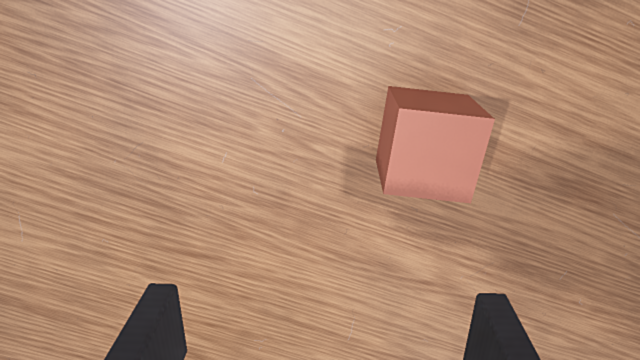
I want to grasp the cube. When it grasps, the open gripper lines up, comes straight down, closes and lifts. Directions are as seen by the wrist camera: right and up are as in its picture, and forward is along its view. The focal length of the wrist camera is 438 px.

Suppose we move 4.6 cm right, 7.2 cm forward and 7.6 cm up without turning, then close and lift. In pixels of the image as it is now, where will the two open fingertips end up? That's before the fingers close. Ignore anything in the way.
[354, 71] and [522, 75]

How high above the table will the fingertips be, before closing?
1.9 cm

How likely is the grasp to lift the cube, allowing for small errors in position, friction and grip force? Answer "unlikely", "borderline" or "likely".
unlikely
